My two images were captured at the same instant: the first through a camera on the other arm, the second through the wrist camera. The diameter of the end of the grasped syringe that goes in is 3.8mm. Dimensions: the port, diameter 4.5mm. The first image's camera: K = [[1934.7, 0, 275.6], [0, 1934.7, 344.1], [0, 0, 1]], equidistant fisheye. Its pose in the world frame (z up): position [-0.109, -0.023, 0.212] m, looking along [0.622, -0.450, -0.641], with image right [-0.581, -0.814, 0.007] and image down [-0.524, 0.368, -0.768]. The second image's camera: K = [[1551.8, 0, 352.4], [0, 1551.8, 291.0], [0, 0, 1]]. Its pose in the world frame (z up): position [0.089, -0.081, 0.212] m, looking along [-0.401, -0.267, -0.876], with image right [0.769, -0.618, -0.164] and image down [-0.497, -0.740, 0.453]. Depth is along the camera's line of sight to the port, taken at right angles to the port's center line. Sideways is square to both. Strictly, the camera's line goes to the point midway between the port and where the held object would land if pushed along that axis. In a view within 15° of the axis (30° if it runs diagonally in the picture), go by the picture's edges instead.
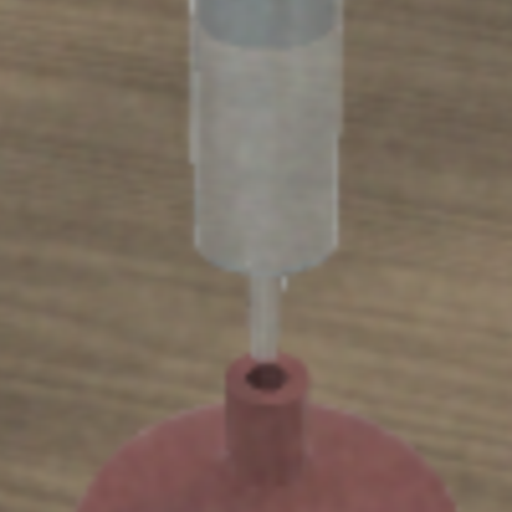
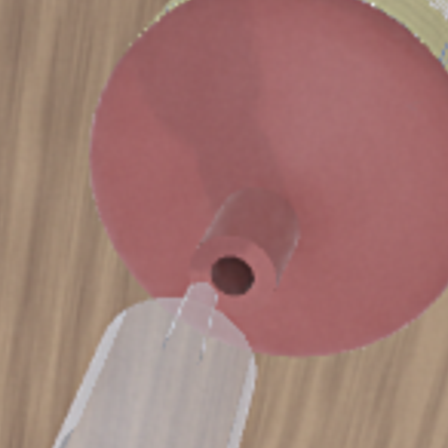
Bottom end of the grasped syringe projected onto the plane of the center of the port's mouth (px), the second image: (214, 273)
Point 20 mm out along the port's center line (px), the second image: (180, 376)
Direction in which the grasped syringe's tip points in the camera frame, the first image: [-0.01, 0.82, 0.57]
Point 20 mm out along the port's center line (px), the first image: (268, 226)
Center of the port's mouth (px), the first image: (267, 377)
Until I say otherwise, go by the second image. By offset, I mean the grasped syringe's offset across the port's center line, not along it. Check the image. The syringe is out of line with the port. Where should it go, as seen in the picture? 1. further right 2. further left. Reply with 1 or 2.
1
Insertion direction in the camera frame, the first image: [-0.01, 0.77, 0.64]
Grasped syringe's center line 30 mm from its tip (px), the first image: (266, 97)
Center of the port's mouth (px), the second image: (232, 276)
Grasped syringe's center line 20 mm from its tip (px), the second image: (165, 401)
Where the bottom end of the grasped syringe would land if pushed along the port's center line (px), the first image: (265, 388)
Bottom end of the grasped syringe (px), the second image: (201, 295)
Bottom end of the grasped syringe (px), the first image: (265, 353)
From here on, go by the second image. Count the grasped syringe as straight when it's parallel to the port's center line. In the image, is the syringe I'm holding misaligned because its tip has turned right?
No
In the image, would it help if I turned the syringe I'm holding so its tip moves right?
Yes
